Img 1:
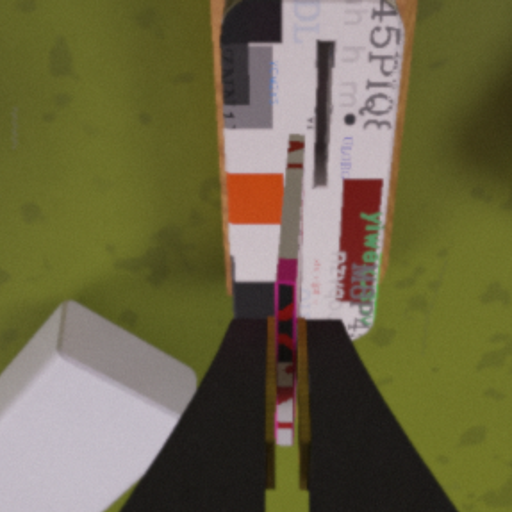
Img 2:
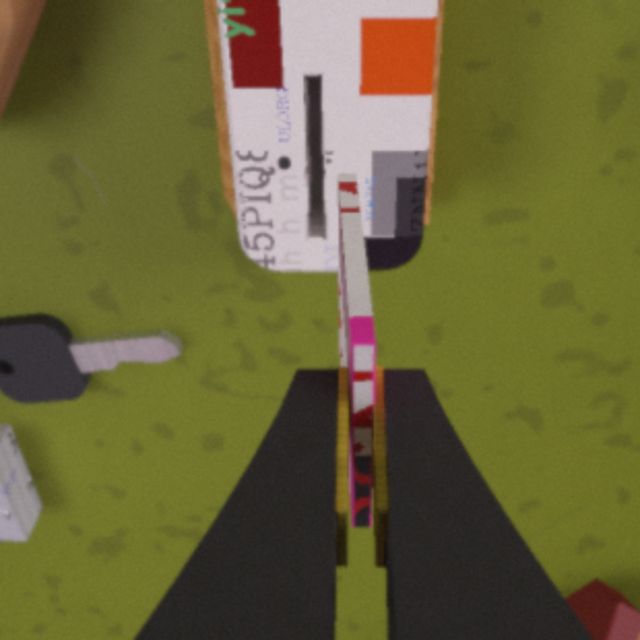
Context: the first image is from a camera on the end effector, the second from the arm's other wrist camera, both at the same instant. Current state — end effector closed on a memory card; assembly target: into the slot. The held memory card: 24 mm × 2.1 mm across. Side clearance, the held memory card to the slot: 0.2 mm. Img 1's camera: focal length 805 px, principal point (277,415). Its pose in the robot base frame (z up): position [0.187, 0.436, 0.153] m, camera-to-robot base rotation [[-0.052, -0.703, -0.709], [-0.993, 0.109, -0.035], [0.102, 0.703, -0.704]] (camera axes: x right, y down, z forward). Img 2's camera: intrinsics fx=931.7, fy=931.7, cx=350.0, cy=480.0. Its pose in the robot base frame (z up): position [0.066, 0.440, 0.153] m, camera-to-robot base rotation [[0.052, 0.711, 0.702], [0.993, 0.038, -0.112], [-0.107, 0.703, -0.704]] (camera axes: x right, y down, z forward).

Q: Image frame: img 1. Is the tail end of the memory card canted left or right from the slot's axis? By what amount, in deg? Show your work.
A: Leading end at (295,216)
30 mm back along its center line: (286,360)
If it were straight, that would be at (299,359)
The difference has a component of 13.6 px left
At about 8.95 px/mm, that's 13.6 / 8.95 = 1.5 mm
Its tail end leans asin(1.5 / 30) = 3° that way, so its leading end points right
So: left, 3°
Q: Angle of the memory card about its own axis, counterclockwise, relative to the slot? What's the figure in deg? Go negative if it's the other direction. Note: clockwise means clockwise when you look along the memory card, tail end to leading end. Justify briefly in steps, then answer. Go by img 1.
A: Across its leading end, its midline runs from (288,216) to (303,216)
Matched to the slot, that would run from (288,216) to (303,216)
So it's rolled about 0°
So: 0
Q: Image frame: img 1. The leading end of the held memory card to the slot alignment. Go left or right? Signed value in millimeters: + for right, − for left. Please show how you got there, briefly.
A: Leading end at (295,216), slot at (323,118)
Gap along the axis ≈ 28.5 mm
Pushed straight in, it lands at (293,123)
Its miss has a component of 29.7 px left
Scale that way ≈ 6.16 px/mm
Offset = 29.7 / 6.16 = 4.8 mm
So: +4.8
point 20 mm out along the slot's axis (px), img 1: (328,180)
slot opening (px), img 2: (314,162)
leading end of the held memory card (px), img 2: (347,266)
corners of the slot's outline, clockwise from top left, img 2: (302,75), (321,75), (325,238), (308,238)
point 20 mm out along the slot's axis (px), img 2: (310,235)
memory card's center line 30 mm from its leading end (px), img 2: (361,431)
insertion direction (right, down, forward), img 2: [0.00, -0.71, 0.71]
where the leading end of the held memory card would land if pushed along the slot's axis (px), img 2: (348,157)
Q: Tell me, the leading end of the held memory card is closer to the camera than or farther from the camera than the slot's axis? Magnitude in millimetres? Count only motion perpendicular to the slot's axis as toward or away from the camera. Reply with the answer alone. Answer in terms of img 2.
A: closer, 1.0 mm
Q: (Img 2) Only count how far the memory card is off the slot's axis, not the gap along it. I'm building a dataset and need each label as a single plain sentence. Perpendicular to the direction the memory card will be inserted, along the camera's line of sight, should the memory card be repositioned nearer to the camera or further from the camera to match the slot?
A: It should be repositioned further from the camera.
